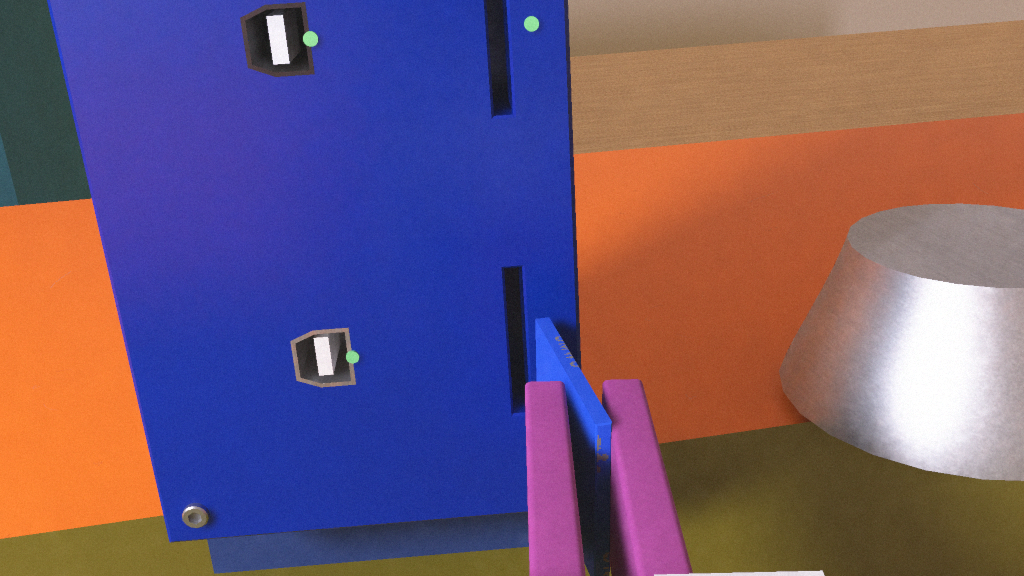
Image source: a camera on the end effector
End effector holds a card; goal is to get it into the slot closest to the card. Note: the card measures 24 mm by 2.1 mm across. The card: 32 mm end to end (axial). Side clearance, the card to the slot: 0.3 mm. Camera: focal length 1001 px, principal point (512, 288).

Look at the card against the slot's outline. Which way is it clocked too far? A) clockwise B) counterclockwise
A
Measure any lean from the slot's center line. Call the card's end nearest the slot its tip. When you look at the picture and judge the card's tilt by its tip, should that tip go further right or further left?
The tip should go further right.
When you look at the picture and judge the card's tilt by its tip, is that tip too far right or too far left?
The tip is too far left.
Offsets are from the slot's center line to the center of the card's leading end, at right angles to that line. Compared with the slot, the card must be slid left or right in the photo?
Left
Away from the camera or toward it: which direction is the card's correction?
Toward the camera.
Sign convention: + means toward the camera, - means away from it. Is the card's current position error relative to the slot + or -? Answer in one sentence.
The error is -.
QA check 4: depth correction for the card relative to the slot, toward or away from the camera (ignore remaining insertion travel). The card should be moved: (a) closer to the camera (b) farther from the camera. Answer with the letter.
a
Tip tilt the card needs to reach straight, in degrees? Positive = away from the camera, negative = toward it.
+2°
